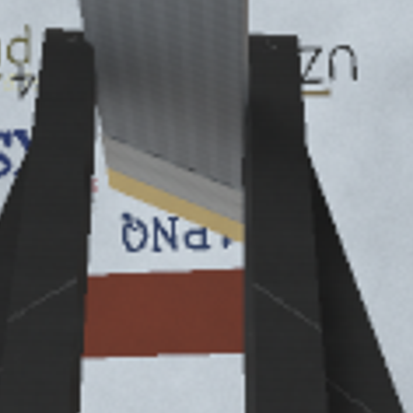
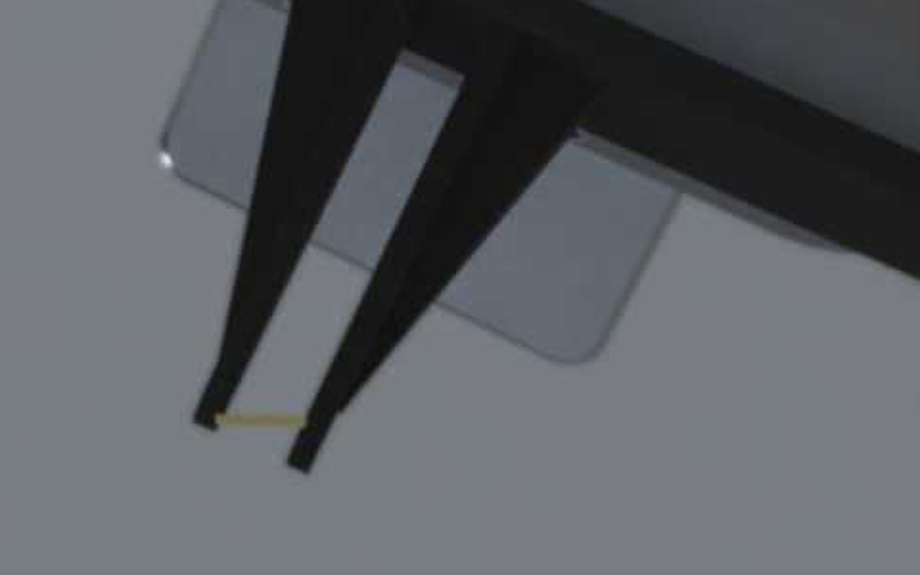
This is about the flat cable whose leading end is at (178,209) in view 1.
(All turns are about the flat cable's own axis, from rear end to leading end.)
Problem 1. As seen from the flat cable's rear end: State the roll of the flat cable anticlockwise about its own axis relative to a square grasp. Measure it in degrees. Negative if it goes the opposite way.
-22
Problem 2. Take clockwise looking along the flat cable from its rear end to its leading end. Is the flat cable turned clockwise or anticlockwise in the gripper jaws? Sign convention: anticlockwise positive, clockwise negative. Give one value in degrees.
-22
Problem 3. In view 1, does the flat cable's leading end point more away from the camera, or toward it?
away
